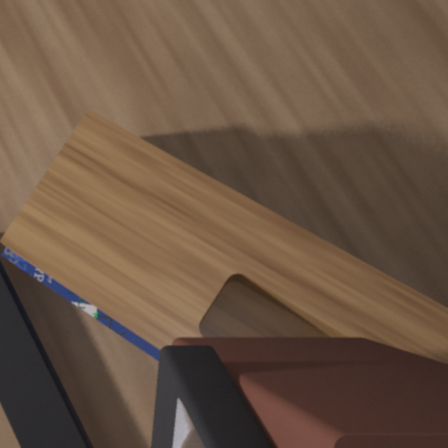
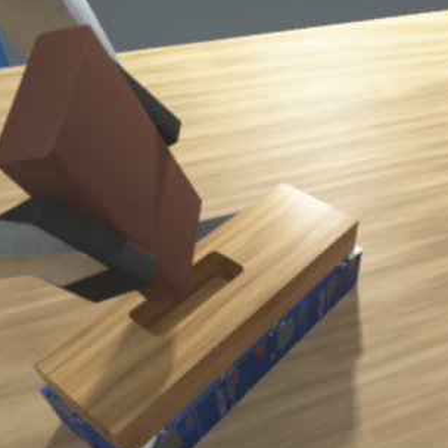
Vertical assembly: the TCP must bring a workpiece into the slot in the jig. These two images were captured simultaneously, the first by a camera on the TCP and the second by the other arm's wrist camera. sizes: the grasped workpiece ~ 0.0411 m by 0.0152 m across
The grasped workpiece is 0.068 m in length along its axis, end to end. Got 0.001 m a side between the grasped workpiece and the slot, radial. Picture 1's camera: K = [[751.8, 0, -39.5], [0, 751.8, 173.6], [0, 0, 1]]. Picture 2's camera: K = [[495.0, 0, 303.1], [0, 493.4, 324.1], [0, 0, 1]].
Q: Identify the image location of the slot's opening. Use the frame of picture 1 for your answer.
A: (302, 354)

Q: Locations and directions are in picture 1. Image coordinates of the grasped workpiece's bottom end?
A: (271, 374)

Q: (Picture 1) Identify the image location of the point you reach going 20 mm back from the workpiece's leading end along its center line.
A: (317, 398)

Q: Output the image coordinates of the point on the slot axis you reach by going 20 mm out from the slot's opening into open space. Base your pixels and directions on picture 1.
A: (317, 350)

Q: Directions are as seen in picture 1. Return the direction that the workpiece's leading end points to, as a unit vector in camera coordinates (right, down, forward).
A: [0.00, 0.05, 1.00]

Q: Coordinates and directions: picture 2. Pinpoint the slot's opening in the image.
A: (188, 290)

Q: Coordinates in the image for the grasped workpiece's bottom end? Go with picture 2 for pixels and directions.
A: (175, 248)

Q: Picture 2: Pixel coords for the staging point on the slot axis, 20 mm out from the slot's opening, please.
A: (179, 248)

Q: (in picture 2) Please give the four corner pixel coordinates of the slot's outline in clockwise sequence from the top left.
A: (125, 314), (213, 249), (247, 268), (159, 339)

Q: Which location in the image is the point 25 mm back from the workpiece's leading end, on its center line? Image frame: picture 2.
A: (138, 204)

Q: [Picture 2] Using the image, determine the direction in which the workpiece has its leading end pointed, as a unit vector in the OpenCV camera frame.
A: [0.21, 0.40, 0.89]

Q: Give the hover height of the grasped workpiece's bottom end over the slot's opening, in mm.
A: 12.7

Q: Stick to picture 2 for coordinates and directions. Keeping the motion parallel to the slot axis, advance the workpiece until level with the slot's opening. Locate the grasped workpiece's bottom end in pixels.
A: (181, 274)

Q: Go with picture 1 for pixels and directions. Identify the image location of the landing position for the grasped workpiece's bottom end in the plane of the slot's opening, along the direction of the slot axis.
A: (265, 375)

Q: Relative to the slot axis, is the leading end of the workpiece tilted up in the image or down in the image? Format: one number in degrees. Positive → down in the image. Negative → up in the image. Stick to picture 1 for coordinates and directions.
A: -13

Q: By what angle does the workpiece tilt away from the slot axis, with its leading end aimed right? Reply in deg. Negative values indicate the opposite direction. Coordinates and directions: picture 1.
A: -16

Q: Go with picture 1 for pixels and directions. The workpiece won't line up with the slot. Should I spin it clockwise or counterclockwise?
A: Spin it 34° clockwise.

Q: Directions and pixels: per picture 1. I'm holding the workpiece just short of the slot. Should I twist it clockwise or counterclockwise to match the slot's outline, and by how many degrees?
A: Clockwise, 34 degrees.

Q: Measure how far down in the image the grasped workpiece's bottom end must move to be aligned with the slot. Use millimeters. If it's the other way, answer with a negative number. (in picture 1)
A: -4.3

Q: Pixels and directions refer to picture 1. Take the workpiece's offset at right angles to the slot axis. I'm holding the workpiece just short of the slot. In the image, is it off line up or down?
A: down
